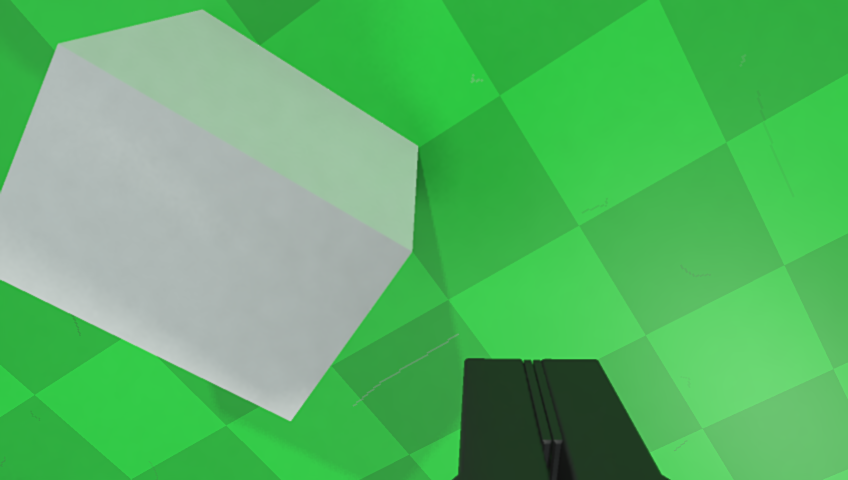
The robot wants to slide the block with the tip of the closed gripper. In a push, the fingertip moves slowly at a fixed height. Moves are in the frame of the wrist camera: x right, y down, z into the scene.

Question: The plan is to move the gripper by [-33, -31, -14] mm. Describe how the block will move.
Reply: It slides, and turns counterclockwise by about 30° (seen from above).

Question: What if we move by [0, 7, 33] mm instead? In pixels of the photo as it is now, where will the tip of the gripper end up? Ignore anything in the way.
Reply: [502, 381]

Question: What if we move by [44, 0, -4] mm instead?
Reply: [813, 392]
